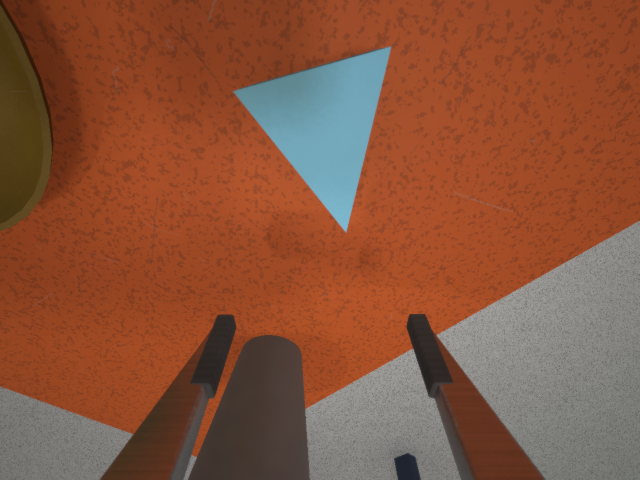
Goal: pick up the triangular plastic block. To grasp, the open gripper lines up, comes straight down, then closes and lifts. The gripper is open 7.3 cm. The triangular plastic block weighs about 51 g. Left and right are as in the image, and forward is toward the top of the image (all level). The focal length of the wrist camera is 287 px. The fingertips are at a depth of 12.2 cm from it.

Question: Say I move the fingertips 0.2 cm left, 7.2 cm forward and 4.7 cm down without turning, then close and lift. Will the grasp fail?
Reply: No.

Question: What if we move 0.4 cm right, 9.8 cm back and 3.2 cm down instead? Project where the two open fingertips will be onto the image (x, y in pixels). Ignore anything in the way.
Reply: (274, 383) and (378, 383)

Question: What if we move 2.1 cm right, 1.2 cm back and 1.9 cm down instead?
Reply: (289, 308) and (435, 307)
